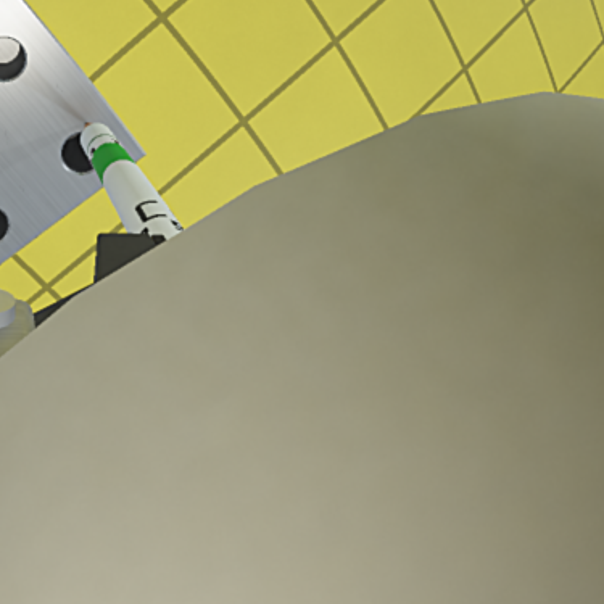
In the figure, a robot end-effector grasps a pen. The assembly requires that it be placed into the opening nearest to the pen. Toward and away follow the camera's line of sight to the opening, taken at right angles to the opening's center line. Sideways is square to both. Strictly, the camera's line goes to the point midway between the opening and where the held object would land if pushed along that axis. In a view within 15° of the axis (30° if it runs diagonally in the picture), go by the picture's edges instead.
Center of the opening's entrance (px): [82, 153]
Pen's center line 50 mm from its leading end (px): [122, 179]
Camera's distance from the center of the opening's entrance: 17.1 cm
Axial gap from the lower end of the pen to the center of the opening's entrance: 0.2 mm
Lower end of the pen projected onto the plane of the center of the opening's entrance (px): [86, 123]
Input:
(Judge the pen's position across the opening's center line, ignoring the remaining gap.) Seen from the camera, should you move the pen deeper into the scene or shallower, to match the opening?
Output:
Deeper
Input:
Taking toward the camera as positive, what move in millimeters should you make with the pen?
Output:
-6.9 mm
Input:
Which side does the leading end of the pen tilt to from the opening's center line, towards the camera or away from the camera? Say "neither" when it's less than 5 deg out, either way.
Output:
neither
